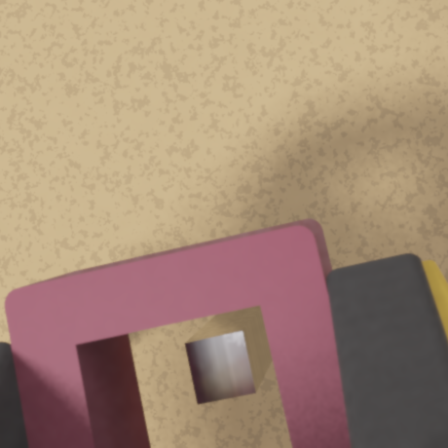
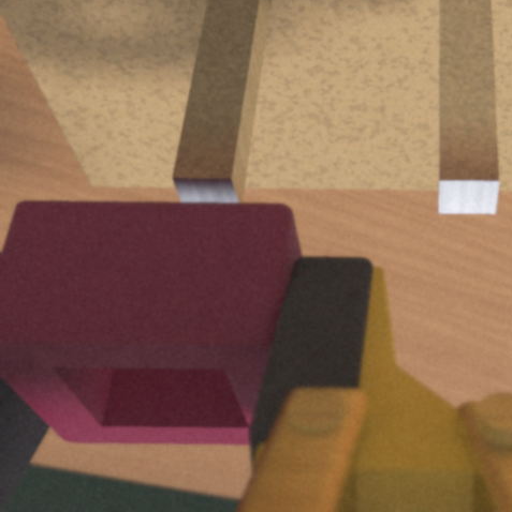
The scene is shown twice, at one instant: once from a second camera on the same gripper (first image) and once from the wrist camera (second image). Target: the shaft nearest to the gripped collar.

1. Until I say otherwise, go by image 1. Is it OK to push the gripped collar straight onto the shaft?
Yes. It's lined up and straight, so slide it straight on.
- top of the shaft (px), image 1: [219, 367]
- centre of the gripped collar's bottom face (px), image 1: [218, 381]
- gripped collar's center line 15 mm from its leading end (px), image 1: [190, 420]
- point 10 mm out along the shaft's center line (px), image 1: [204, 387]
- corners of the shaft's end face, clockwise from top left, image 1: [184, 343], [242, 331], [256, 393], [197, 404]
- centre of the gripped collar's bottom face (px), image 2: [181, 267]
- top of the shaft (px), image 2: [207, 194]
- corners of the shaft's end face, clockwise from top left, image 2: [171, 177], [231, 178], [241, 210], [184, 210]
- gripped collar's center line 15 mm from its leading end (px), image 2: [160, 387]
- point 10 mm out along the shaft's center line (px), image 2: [195, 264]
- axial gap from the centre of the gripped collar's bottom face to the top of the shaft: 10.3 mm
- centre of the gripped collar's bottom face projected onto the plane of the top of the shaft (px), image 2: [194, 196]
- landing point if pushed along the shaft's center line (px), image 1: [232, 361]
